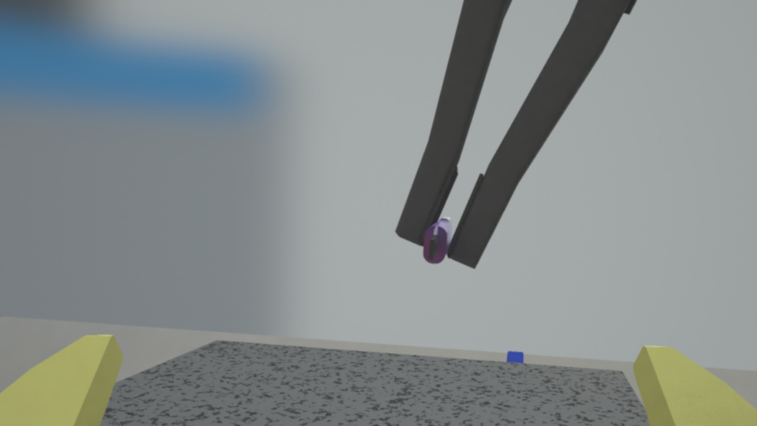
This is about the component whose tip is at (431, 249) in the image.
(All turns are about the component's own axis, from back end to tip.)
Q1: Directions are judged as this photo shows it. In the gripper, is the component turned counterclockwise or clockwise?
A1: Counterclockwise
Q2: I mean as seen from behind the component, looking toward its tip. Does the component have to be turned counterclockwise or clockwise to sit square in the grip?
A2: Counterclockwise
